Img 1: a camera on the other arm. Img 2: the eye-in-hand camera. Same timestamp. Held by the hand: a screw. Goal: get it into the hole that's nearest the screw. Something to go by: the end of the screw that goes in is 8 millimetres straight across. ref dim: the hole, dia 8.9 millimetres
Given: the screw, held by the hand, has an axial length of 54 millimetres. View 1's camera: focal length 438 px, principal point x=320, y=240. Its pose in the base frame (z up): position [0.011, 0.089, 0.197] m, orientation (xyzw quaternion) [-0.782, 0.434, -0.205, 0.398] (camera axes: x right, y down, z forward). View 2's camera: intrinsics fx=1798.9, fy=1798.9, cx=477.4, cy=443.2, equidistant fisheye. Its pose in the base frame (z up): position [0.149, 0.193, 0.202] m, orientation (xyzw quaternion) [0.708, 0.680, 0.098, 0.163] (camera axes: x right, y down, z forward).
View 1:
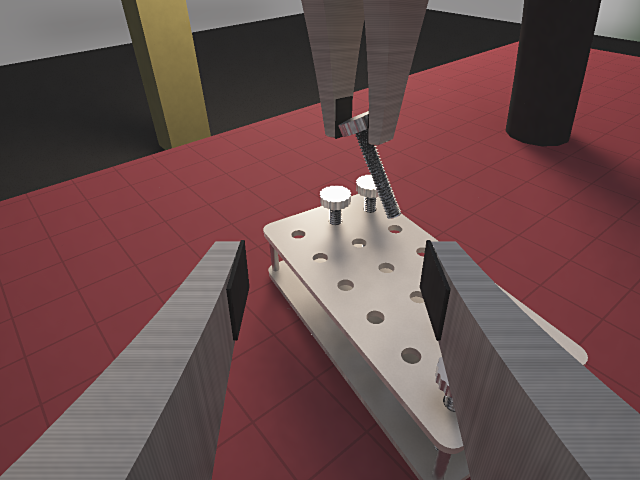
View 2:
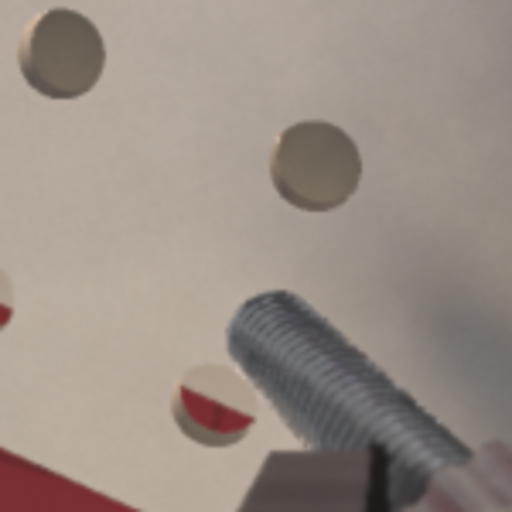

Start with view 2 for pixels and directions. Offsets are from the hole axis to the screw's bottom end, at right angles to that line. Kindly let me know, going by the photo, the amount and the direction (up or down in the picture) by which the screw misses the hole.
Down, 7 mm

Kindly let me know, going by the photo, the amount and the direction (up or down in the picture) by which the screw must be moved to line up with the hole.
Up, 7 mm

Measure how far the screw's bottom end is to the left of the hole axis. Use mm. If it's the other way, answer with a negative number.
-1

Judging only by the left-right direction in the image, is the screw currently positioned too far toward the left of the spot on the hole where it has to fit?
No

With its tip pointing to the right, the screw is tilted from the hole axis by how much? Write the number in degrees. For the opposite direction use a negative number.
-28

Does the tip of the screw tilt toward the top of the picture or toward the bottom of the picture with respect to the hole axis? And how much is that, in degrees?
Up, 1 deg

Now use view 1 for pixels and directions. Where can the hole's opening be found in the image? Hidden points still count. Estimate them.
x=386, y=267

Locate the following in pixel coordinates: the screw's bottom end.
x=394, y=215

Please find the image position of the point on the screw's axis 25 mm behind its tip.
x=377, y=172

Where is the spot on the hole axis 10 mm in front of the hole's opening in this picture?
x=387, y=253

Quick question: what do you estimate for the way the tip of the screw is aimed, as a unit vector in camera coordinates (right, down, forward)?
[0.39, 0.87, 0.29]

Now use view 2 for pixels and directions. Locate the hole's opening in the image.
x=315, y=166

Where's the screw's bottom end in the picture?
x=271, y=334

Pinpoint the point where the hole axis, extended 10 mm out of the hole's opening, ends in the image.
x=296, y=190

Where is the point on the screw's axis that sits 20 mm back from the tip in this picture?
x=355, y=420

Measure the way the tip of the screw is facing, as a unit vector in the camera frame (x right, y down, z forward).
[-0.39, -0.35, 0.85]

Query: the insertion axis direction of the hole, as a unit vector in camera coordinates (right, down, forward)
[0.08, -0.36, 0.93]

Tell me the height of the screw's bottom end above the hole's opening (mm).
30 mm

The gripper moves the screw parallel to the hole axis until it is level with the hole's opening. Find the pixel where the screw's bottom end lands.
x=331, y=237

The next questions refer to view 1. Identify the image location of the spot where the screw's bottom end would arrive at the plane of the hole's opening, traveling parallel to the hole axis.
x=390, y=260

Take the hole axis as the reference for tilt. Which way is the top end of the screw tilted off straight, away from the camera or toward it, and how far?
Away from the camera, 14 degrees

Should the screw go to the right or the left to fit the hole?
It should go to the left.
